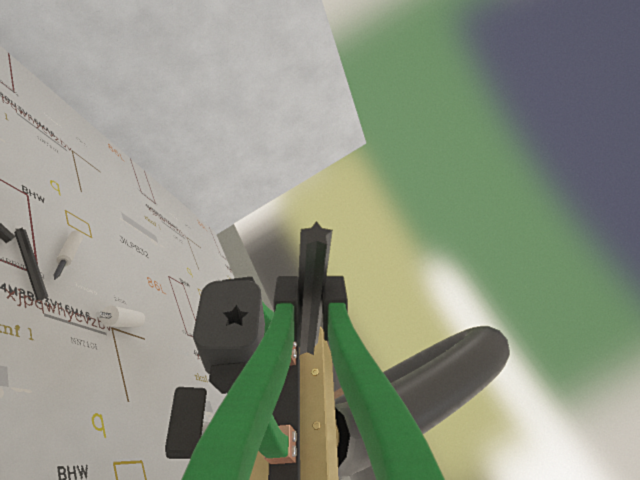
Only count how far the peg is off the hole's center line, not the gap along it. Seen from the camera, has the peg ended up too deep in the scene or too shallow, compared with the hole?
Too shallow

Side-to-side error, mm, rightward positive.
28 mm

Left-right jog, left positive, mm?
28 mm

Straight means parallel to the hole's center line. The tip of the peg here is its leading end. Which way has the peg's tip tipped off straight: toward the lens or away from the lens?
Away from the lens, by 2.5°.
